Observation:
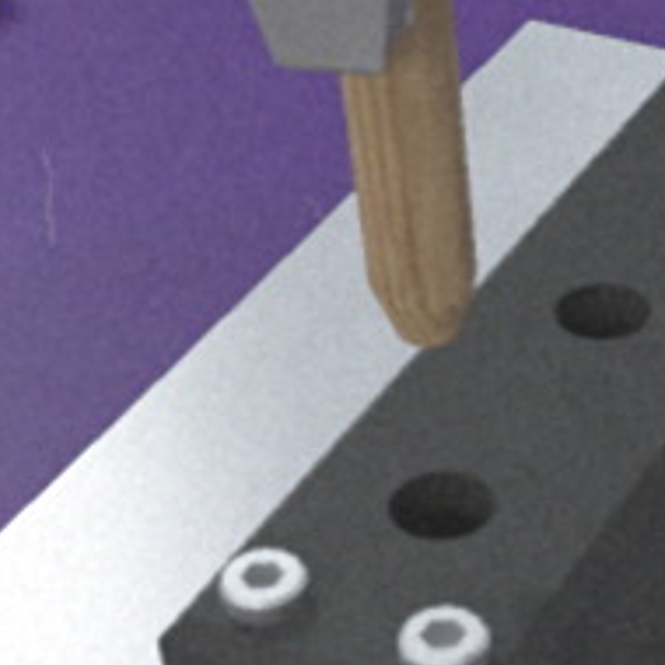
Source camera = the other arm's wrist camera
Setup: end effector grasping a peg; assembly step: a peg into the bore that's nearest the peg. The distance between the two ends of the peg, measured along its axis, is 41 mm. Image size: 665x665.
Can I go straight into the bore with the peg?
No. Move the peg 4.5 mm toward the camera. Then guide it straight in.
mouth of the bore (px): (442, 505)
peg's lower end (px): (428, 328)
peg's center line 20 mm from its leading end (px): (399, 70)
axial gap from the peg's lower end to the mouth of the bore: 12.1 mm
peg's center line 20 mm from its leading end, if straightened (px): (408, 67)
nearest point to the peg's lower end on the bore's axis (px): (431, 366)
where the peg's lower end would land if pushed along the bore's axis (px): (439, 465)
